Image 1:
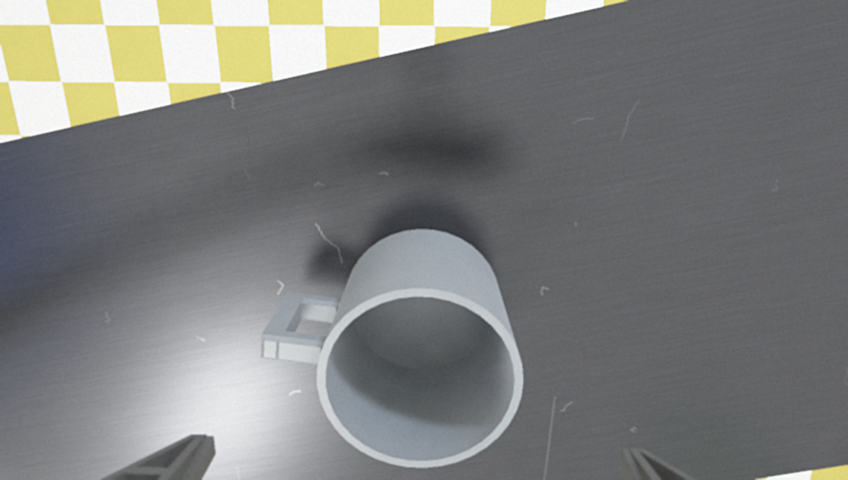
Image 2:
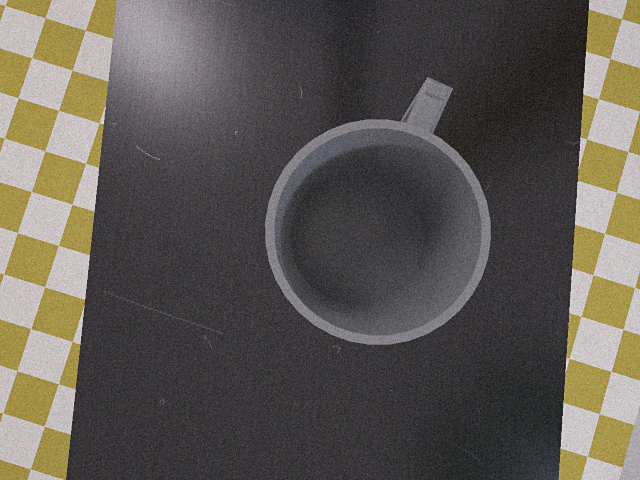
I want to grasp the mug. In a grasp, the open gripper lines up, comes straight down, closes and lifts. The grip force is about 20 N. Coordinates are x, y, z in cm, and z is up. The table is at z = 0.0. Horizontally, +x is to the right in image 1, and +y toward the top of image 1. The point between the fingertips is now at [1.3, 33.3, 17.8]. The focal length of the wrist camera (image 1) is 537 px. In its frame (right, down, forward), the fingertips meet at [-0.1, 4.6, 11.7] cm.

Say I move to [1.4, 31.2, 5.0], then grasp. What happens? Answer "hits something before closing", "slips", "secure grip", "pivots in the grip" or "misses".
secure grip

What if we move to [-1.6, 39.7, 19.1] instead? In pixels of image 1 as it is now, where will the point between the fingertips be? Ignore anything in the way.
[232, 175]

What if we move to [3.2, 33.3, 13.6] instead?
[484, 351]

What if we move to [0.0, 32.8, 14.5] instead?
[375, 385]

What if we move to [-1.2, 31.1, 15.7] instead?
[327, 463]

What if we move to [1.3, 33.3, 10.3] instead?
[422, 304]

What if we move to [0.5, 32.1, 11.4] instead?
[397, 349]
